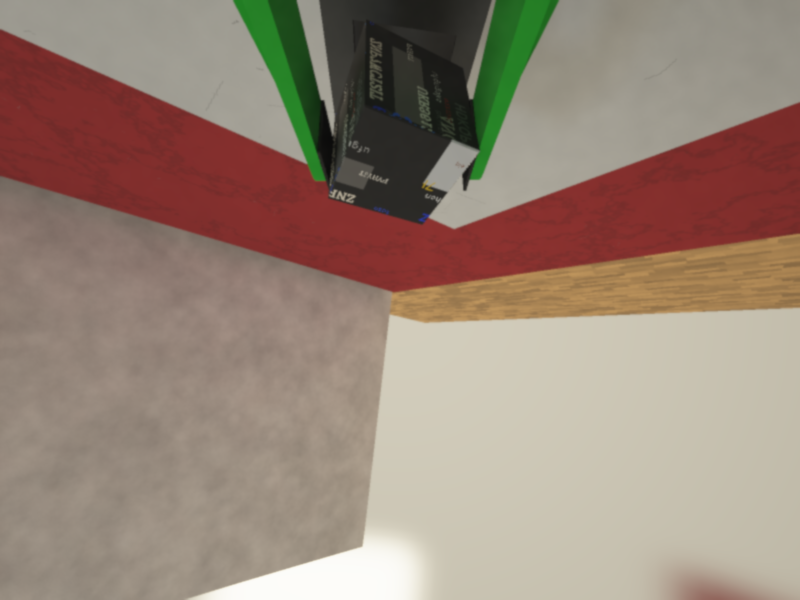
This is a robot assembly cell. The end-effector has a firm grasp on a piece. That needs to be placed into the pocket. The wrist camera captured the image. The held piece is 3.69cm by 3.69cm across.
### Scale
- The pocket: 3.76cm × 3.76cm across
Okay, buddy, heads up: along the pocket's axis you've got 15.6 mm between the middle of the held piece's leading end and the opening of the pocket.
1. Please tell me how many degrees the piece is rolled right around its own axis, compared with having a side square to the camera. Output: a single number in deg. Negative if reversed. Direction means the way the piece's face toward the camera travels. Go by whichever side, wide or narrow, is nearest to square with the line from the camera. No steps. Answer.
27

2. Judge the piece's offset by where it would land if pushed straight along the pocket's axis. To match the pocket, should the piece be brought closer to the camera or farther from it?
Farther

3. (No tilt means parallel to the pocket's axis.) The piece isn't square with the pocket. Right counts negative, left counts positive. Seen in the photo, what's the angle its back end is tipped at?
-6°

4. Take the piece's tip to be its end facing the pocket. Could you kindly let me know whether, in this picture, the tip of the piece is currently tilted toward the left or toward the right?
The tip is tilted toward the left.

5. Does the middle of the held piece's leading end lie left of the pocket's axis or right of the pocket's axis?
Left

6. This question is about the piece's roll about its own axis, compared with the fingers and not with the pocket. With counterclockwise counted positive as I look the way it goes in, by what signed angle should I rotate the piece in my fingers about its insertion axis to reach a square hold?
25°

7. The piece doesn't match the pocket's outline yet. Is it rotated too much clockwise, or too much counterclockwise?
It's rotated too much clockwise.

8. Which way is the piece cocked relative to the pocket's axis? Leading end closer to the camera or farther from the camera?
Farther

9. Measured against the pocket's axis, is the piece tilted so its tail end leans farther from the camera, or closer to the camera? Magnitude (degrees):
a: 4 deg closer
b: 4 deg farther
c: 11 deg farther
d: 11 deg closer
d

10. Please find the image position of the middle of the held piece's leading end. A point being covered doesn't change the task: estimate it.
[395, 93]

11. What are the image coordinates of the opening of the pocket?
[400, 74]

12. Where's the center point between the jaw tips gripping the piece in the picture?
[397, 167]

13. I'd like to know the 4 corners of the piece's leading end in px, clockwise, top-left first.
[366, 20], [461, 67], [415, 146], [336, 116]

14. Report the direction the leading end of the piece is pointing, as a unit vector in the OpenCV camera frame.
[-0.04, -0.89, 0.46]

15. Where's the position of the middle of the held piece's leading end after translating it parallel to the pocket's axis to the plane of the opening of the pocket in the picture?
[399, 62]

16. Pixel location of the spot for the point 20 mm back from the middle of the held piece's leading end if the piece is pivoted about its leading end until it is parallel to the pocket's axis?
[389, 136]
